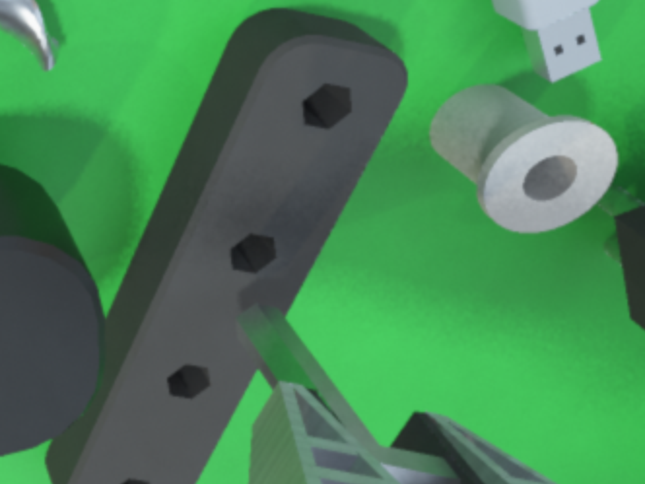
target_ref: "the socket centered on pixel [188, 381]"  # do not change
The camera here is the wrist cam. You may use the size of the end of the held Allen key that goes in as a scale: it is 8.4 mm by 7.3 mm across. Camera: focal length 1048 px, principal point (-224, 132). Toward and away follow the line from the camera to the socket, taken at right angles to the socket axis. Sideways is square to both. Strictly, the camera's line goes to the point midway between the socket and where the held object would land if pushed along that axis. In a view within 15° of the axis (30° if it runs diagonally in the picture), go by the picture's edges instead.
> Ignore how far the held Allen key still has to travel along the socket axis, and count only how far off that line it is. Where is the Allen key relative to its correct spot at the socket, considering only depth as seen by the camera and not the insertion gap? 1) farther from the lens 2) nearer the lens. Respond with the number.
2
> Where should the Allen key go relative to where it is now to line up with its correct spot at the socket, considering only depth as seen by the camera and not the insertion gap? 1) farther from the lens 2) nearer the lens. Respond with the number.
1
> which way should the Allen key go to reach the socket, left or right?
left
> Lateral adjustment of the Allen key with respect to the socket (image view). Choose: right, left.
Left
